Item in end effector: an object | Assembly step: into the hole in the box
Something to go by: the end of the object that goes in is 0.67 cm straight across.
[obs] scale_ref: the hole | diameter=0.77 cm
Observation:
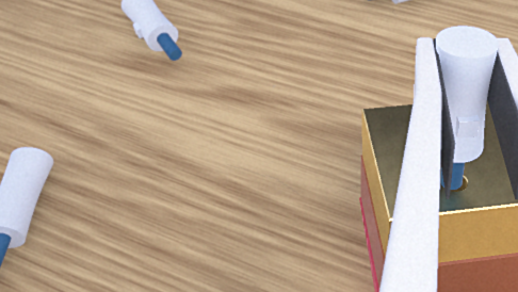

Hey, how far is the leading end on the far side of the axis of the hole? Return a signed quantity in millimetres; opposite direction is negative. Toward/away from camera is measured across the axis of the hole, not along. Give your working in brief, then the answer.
Leading end at (450, 182), hole at (454, 181)
Gap along the axis ≈ 1.4 mm
Pushed straight in, it lands at (450, 185)
Its miss has a component of 4.3 px nearer to the camera
Scale that way ≈ 2.37 px/mm
Offset = 4.3 / 2.37 = 1.8 mm
So: -1.8
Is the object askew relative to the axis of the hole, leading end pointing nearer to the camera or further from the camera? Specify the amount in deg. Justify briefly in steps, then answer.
If it were straight, the object would be seen about 45° from end-on
It's seen about 46° from end-on
Its rear end leans 46 - 45 = 1° further from the camera, so its leading end points nearer to the camera
So: 1° nearer
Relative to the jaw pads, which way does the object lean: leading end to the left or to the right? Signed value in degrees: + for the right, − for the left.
0
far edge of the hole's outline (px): (455, 172)
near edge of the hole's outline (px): (453, 190)
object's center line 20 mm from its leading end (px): (456, 130)
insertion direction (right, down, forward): [0.01, 0.84, 0.54]
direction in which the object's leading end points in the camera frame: [0.00, 0.85, 0.53]
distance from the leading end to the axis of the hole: 2.1 mm
